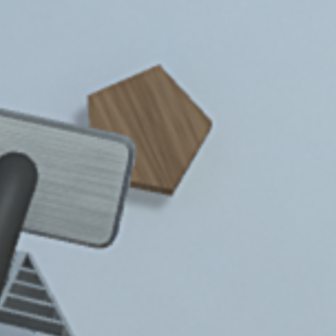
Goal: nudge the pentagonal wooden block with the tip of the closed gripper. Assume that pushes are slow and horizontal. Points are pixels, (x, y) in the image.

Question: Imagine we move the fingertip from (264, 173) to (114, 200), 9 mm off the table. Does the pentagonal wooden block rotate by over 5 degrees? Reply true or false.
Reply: true
